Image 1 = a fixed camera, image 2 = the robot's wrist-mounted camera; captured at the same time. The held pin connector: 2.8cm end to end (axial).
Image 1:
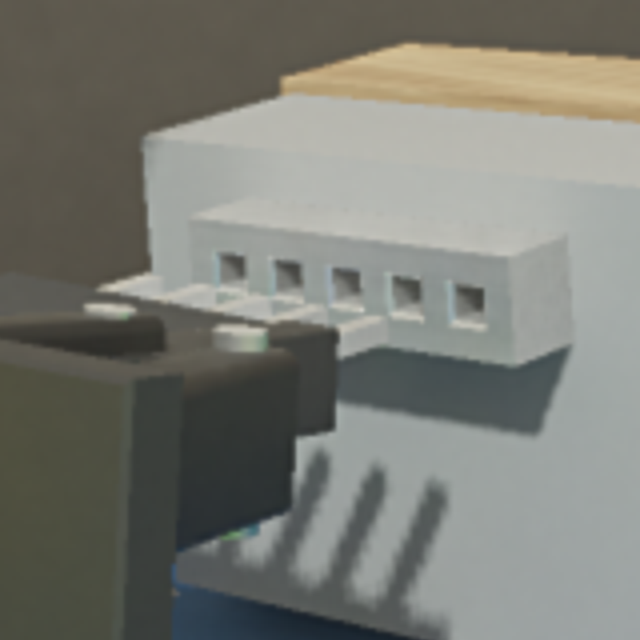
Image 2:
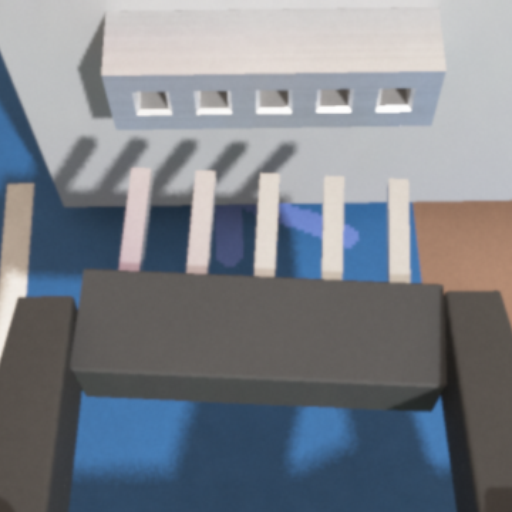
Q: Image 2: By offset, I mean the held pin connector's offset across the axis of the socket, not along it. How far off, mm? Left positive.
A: 0.8 mm
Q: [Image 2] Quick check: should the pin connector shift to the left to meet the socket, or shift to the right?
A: It should shift to the right.
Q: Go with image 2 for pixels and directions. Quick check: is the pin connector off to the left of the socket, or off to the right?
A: It's off to the left.
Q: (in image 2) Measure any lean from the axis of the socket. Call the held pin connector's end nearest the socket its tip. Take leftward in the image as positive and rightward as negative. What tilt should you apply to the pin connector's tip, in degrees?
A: 4°
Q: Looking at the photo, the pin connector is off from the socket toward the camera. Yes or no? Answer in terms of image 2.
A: Yes
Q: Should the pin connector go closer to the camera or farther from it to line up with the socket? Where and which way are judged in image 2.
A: Farther
